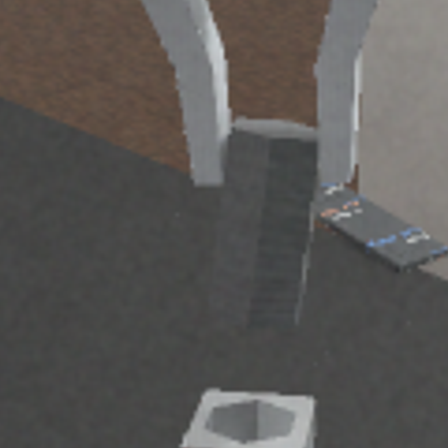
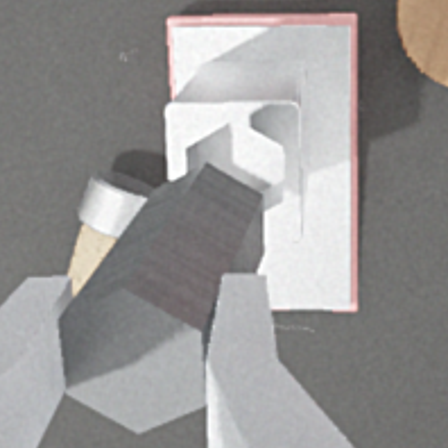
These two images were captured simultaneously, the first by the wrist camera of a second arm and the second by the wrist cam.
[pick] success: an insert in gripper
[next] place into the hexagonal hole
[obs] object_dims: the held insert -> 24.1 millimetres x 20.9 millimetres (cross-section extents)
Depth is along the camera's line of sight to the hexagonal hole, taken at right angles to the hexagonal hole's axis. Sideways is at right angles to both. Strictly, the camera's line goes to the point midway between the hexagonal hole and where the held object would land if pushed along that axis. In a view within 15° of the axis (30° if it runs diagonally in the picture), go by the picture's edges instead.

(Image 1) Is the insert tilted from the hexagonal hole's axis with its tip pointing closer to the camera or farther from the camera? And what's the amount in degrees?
Closer, 4 degrees

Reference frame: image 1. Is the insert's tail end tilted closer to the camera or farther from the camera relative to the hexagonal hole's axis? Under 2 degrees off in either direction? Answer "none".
Farther

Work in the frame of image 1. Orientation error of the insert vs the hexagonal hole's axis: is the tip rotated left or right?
Left

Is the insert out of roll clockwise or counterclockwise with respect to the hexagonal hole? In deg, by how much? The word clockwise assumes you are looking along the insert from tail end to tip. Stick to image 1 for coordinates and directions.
0 degrees

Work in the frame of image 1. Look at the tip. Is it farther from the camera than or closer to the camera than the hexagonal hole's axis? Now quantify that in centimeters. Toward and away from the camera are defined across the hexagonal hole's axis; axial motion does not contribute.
Closer, 0.09 cm

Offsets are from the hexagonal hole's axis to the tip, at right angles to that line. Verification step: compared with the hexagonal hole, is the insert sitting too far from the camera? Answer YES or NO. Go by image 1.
NO

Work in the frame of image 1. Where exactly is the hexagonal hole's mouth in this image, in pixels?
[250, 420]

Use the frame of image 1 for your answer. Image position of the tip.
[254, 313]

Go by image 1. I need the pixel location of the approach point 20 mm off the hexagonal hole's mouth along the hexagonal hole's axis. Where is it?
[250, 347]

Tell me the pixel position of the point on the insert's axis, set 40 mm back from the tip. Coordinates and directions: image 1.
[276, 147]

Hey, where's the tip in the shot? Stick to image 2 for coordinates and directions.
[210, 221]

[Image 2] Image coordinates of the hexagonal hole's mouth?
[234, 174]

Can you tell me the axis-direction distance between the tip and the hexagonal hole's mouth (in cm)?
2.94 cm

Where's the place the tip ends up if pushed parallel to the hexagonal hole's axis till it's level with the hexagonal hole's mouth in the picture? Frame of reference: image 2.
[229, 171]

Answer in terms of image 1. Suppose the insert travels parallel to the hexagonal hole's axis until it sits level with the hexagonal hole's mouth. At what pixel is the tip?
[254, 422]

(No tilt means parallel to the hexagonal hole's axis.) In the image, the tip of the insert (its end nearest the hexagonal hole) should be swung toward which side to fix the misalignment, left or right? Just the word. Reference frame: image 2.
left

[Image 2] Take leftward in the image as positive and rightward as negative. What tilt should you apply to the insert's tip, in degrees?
4°
